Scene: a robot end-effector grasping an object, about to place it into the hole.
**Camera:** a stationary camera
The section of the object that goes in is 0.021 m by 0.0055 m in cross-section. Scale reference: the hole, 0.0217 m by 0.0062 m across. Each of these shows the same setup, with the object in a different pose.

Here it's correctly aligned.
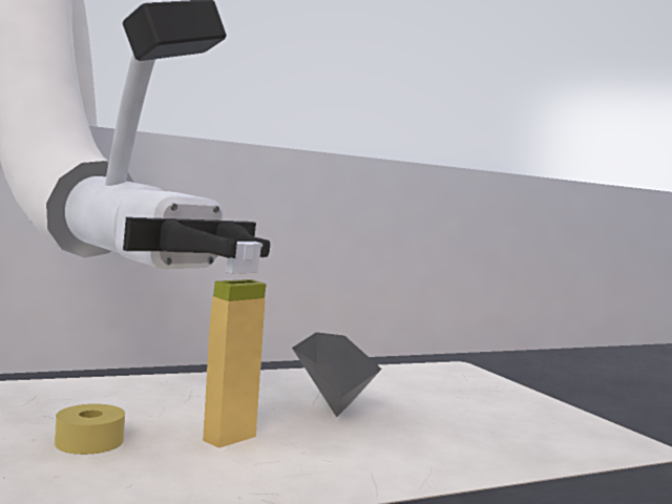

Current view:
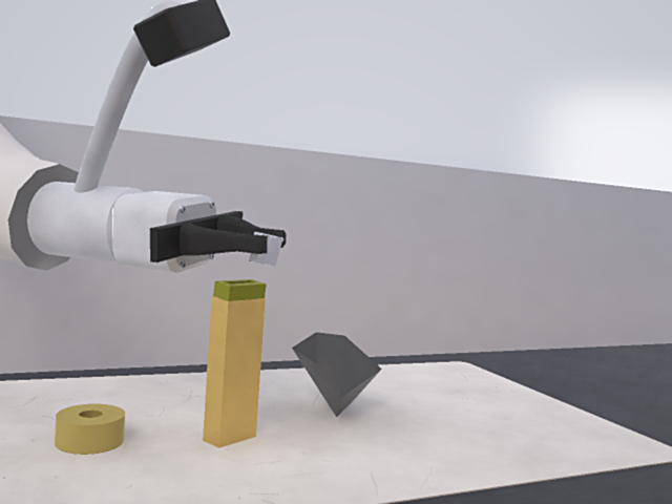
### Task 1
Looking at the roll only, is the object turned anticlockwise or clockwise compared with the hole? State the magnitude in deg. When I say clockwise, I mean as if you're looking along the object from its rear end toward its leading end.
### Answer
7° anticlockwise

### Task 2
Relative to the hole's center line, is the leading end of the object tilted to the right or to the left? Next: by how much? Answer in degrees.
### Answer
8° left

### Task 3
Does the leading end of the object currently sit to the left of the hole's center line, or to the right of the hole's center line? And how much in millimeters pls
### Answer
12 mm right

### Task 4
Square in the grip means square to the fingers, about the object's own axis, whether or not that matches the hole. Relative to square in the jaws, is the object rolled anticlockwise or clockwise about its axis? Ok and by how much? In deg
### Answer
13° clockwise

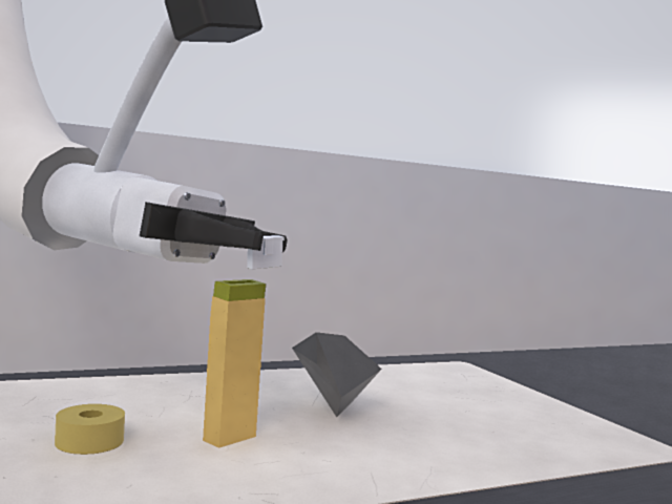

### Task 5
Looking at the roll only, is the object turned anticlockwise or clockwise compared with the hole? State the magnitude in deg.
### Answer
9° clockwise

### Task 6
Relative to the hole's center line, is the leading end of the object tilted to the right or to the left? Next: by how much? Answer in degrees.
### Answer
5° right

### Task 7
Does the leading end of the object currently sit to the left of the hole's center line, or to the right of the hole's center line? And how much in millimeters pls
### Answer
13 mm right

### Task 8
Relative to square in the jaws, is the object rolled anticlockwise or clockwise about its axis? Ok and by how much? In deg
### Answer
21° clockwise

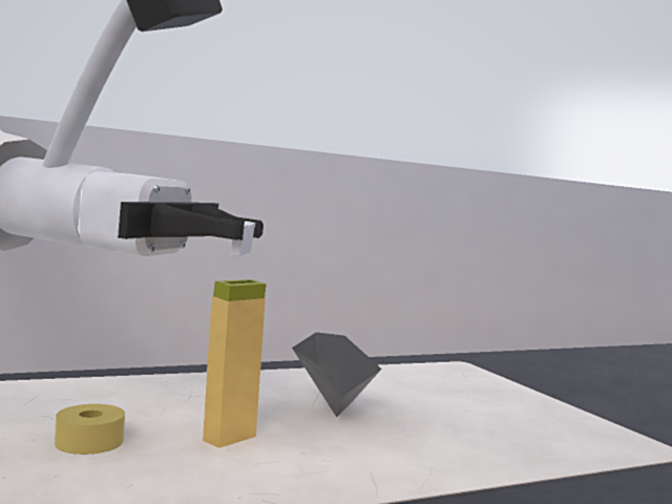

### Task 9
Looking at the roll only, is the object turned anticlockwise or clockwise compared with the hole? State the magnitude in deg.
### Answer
29° anticlockwise

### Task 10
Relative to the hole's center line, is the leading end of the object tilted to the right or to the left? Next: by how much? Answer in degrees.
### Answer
2° left

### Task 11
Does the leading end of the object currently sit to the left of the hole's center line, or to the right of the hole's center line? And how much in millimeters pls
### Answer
2 mm left

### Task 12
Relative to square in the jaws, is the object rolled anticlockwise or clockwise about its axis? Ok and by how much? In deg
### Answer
8° anticlockwise

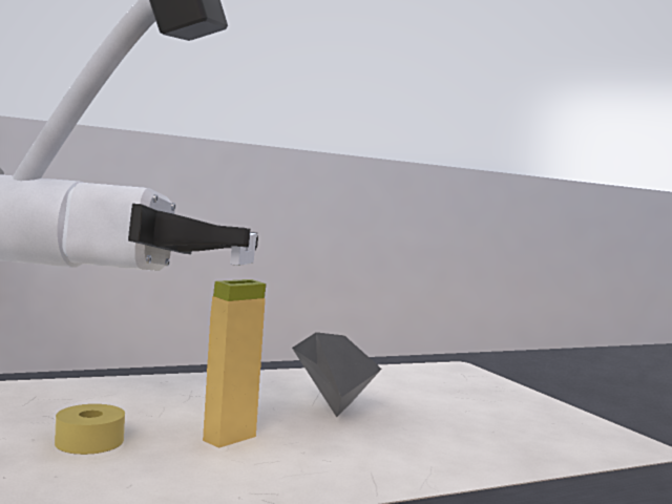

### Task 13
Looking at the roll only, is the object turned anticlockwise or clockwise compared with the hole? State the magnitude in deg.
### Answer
23° anticlockwise

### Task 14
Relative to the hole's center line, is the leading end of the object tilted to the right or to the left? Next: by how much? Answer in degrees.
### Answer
0°

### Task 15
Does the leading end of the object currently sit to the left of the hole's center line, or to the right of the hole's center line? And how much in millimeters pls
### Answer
1 mm left

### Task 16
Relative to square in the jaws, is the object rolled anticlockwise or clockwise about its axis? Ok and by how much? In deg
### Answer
13° clockwise

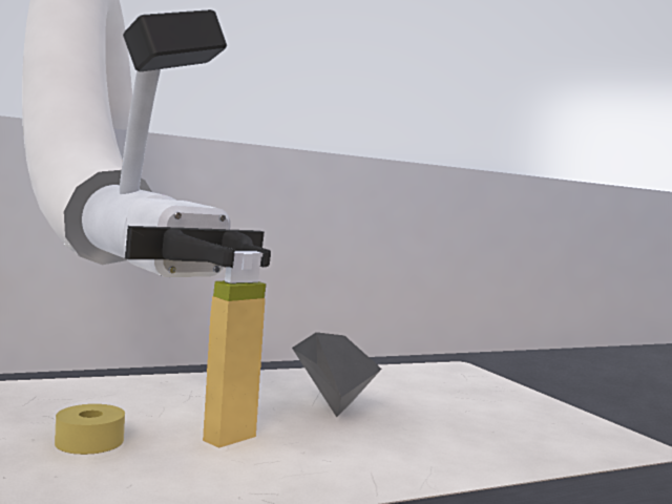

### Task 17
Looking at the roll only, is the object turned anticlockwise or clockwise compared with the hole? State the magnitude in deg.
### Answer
5° clockwise

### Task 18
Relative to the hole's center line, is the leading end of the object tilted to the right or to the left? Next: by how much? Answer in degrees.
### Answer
0°

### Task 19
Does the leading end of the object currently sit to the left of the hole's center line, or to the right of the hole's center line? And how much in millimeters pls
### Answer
0 mm

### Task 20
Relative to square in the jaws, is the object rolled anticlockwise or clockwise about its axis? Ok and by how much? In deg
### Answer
0°

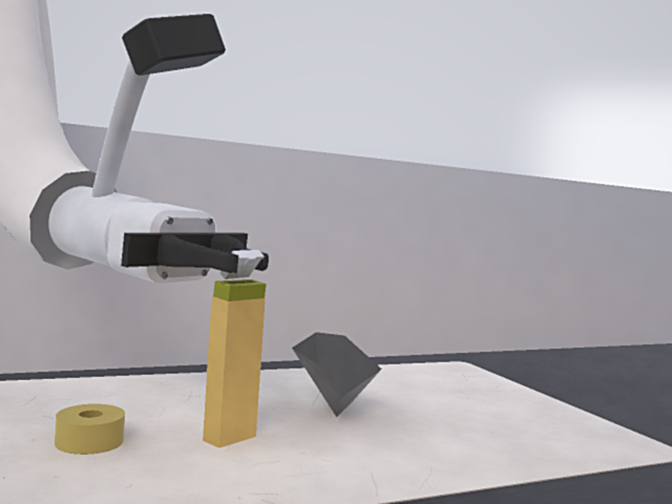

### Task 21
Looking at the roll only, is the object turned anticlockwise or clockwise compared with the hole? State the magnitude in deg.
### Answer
5° anticlockwise

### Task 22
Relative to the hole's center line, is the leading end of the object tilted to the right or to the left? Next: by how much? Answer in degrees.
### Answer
23° left

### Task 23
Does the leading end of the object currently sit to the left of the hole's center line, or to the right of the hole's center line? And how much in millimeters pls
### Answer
4 mm left

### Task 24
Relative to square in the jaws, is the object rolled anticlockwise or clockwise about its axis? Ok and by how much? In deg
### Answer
0°

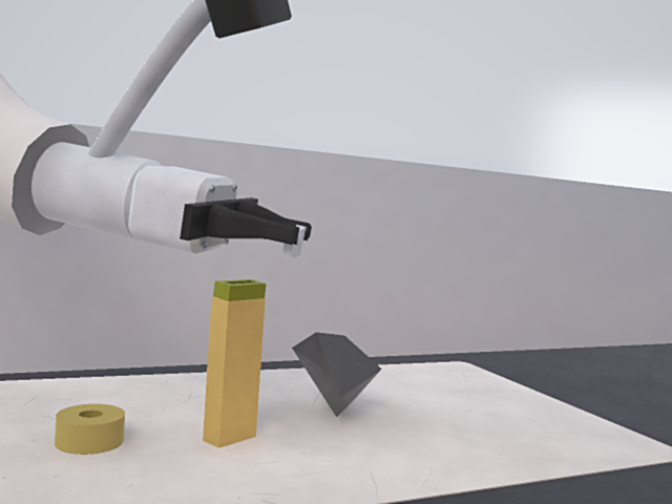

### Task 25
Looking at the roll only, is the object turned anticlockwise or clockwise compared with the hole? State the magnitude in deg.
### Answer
26° anticlockwise

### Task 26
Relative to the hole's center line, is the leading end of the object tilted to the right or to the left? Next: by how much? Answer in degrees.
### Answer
4° left

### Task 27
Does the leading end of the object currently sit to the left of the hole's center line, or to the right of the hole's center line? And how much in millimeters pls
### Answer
28 mm right

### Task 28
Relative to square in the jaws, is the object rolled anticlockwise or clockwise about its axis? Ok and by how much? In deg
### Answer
0°
